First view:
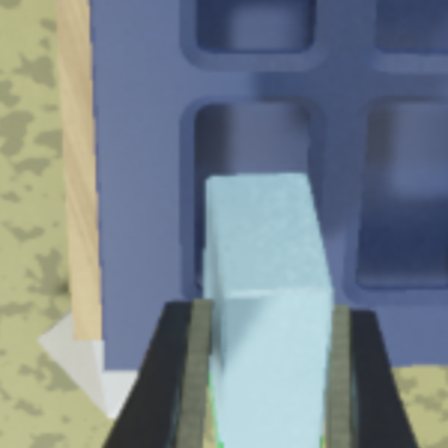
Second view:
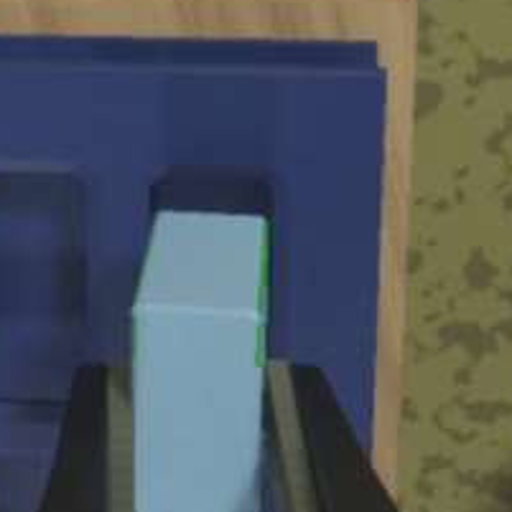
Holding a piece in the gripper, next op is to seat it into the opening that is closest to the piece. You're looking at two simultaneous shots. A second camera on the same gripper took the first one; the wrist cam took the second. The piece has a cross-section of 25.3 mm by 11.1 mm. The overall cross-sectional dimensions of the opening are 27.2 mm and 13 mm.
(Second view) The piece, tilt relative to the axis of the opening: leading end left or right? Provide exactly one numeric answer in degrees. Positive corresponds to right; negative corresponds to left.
3.2
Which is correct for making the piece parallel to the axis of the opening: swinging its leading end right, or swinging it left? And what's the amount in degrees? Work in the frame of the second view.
left, 3.2 degrees
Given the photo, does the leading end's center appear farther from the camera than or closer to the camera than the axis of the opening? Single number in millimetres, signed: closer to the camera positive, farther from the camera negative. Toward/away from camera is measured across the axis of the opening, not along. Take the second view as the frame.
1.3
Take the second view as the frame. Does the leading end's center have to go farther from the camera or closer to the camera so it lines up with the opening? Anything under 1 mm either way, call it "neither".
farther
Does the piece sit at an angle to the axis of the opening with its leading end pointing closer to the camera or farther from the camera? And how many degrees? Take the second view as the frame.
closer, 0.2 degrees
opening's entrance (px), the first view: [251, 207]
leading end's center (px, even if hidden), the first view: [254, 264]
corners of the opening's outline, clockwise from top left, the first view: [195, 108], [312, 108], [302, 297], [194, 298]
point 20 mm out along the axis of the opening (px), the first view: [259, 318]
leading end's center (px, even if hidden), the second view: [209, 330]
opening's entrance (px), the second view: [209, 300]
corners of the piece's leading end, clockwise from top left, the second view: [159, 213], [263, 219], [258, 443], [158, 436]
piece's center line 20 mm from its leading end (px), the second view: [194, 440]
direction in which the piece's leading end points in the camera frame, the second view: [0.14, -0.22, 0.96]
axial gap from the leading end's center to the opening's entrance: 9.1 mm
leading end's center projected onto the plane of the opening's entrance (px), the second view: [210, 289]
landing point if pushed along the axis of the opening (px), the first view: [250, 216]
